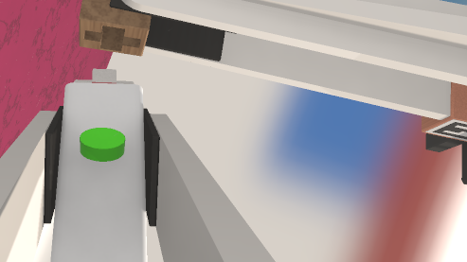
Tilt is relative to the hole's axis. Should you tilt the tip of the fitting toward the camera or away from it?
toward
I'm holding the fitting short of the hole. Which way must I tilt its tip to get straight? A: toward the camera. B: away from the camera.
A
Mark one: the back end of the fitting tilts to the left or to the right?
right
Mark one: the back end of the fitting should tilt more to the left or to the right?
left
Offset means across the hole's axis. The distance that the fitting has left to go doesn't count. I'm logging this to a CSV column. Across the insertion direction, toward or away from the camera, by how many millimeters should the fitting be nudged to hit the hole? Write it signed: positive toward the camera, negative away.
-3
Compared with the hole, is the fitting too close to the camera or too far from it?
Too close
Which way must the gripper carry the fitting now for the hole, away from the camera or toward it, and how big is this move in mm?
Away from the camera, 3 mm.
